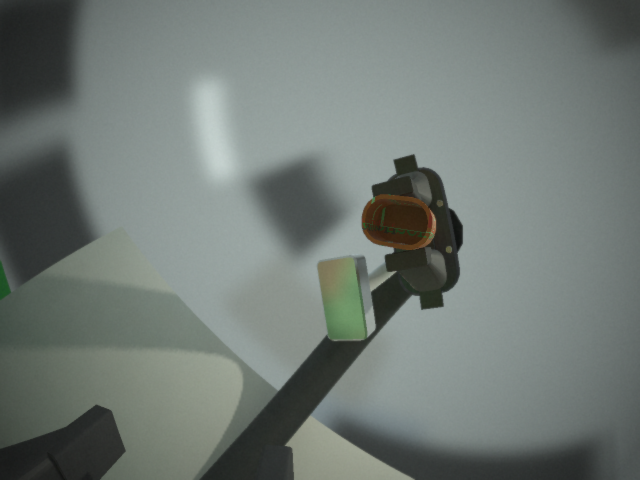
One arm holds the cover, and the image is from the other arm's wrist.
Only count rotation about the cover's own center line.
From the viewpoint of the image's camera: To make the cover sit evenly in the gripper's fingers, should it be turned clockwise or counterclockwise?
Counterclockwise
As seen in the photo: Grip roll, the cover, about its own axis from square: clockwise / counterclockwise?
Clockwise
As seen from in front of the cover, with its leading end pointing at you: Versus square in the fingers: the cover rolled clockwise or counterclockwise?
Clockwise
